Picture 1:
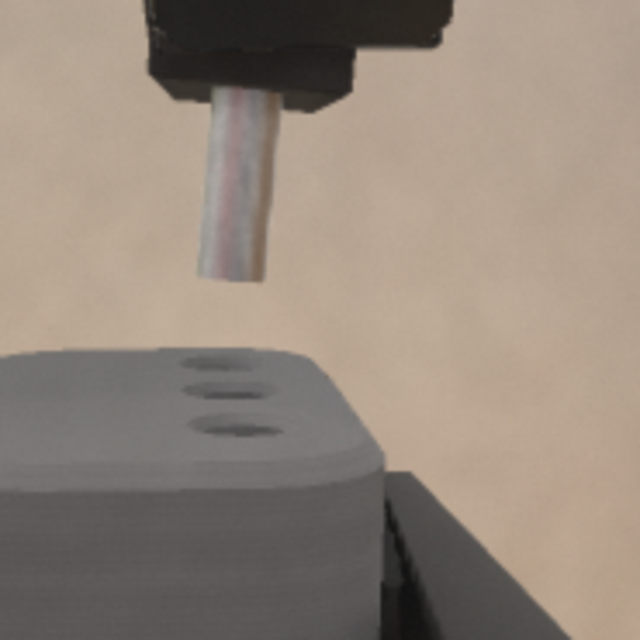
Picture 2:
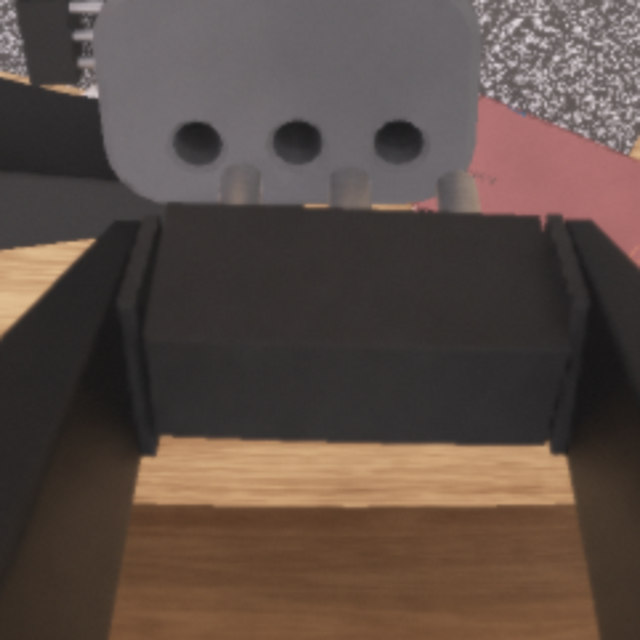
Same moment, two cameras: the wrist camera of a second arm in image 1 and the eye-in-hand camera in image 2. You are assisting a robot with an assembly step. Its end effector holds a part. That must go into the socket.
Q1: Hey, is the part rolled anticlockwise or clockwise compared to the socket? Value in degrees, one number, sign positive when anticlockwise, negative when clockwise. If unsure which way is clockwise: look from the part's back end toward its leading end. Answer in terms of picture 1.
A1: -3
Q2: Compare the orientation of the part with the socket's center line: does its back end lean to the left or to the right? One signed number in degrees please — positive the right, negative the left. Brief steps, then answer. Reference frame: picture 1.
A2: Leading end at (230, 265)
10 mm back along its center line: (242, 136)
If it were straight, that would be at (229, 135)
The difference has a component of 13.0 px to the right
At about 13.21 px/mm, that's 13.0 / 13.21 = 1.0 mm
Its back end leans asin(1.0 / 10) = 6° that way, so its leading end points to the left
=> 6
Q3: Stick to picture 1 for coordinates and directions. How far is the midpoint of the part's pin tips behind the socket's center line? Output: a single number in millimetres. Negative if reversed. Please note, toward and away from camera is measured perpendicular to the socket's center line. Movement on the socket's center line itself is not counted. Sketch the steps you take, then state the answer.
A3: Picture 1: leading end at (230, 265), socket at (232, 390)
Picture 2: leading end at (349, 183), socket at (297, 145)
Let g be the gap along the axis, d the offset away from picture 1's camera, and s the offset to the right in picture 1
s ≈ -0.1 mm
In picture 1 it looks 9.6 mm out along the axis: 0.98 g + 0.19 d = 9.6
In picture 2 it looks 6.1 mm across the axis (right is positive): 1.0 d + 0.05 s = 6.1
Solving: g = 8.6 mm, d = 6.1 mm
=> 6.1
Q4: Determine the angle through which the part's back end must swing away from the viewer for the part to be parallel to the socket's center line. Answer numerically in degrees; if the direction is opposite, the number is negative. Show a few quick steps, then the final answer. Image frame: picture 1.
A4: If it were straight, the part would be seen about 84° from end-on
It's seen about 86° from end-on
Its back end leans 86 - 84 = 2° away from the viewer, so its leading end points toward the viewer
=> -2
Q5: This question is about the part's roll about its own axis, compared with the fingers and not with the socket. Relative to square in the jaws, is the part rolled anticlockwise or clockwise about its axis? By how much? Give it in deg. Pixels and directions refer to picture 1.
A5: Clockwise, 3°
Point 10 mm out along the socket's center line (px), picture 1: (231, 254)
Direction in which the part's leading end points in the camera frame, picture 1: [-0.09, 0.97, 0.24]
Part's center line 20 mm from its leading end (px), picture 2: (352, 303)
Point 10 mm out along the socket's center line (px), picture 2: (293, 188)
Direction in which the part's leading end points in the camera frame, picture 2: [-0.02, -0.64, 0.77]
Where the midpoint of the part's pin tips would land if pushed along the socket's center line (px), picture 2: (349, 147)
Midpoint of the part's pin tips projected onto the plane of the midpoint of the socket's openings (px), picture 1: (230, 375)
